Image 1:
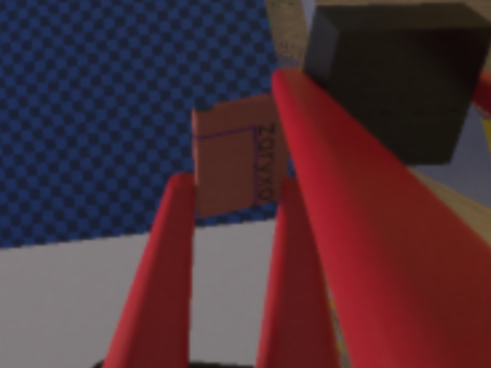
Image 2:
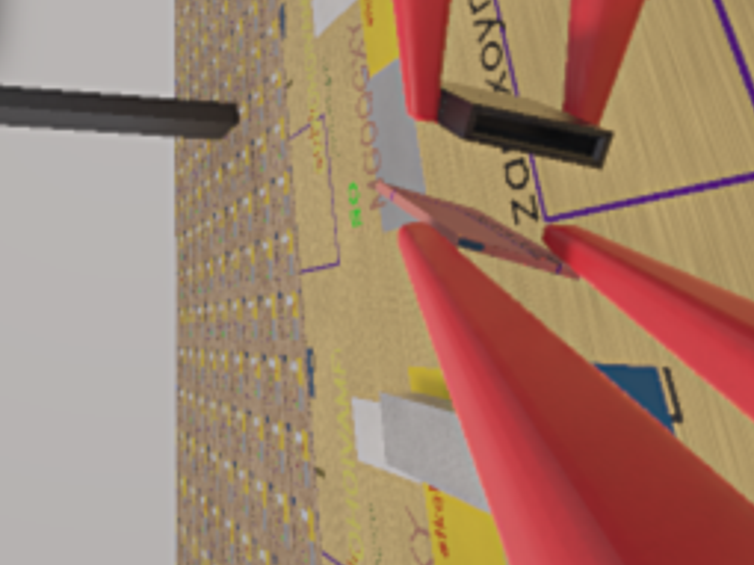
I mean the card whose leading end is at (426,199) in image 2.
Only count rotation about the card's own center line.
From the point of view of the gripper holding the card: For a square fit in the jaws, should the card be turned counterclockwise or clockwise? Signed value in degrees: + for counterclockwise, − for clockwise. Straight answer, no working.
16
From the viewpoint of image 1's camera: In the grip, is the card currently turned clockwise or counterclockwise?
Counterclockwise
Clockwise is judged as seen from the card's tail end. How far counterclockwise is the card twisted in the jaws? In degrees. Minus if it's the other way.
-16
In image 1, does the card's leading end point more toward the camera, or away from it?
Toward
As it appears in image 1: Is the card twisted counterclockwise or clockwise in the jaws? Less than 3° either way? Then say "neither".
Counterclockwise
